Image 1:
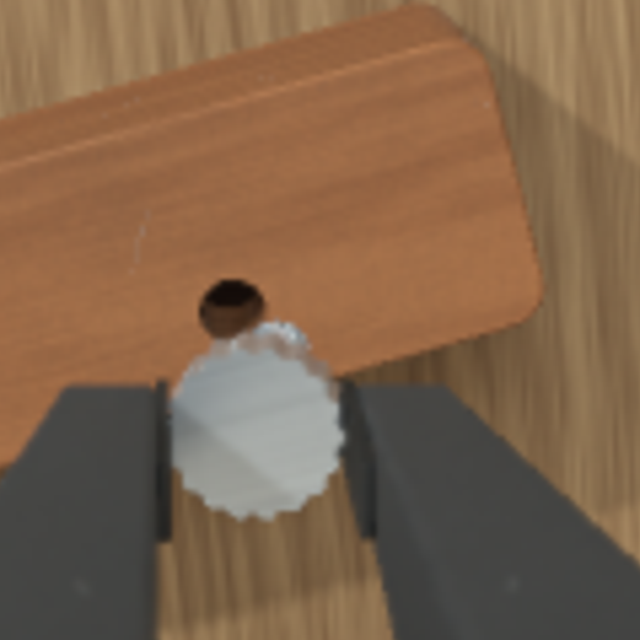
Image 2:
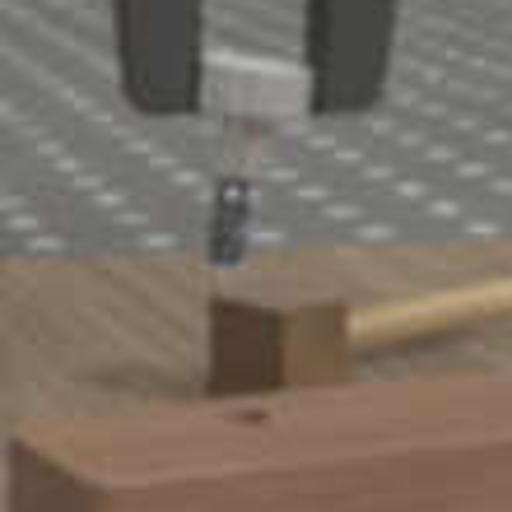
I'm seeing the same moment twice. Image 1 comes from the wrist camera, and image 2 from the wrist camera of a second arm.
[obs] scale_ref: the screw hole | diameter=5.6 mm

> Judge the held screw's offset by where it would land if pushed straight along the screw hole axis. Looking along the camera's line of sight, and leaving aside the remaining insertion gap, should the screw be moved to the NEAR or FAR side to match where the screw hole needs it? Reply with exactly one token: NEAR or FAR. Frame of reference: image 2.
FAR
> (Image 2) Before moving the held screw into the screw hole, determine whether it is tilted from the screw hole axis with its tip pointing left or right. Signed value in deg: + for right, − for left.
-7.6
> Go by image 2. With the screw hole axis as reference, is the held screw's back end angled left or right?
Right
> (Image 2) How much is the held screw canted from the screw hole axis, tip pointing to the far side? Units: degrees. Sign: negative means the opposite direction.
-0.8
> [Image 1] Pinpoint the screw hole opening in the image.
[233, 311]
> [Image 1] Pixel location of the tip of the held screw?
[278, 351]
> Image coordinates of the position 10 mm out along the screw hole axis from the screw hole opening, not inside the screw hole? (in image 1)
[237, 345]
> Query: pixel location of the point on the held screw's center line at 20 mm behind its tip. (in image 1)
[255, 430]
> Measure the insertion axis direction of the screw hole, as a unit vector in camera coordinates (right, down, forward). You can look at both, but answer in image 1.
[0.00, -0.19, 0.98]
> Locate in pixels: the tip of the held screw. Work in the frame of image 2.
[224, 266]
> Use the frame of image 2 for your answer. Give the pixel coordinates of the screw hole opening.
[244, 416]
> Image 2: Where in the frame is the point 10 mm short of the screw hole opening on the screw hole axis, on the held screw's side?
[246, 325]
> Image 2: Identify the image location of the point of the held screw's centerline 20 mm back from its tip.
[254, 74]
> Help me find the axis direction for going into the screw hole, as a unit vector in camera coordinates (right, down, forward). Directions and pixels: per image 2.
[-0.01, 0.95, 0.32]
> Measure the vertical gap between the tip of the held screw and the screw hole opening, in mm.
16.8 mm
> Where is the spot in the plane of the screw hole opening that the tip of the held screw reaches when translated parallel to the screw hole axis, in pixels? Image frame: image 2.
[221, 421]
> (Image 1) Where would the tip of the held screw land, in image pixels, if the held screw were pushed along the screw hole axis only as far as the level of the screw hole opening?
[267, 294]
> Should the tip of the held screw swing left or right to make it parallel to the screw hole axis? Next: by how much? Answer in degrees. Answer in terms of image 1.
Left, 7.4°
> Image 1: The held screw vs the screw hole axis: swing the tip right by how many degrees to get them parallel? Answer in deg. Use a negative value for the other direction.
-7.4
